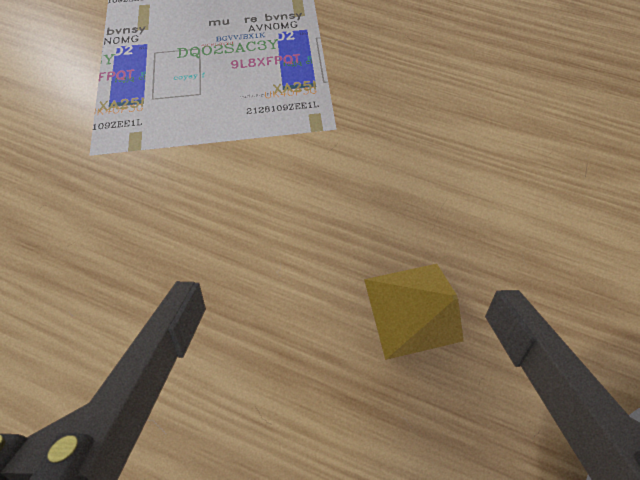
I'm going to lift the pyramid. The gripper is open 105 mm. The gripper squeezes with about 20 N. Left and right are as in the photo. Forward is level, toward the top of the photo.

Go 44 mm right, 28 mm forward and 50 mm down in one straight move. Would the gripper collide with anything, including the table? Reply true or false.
false
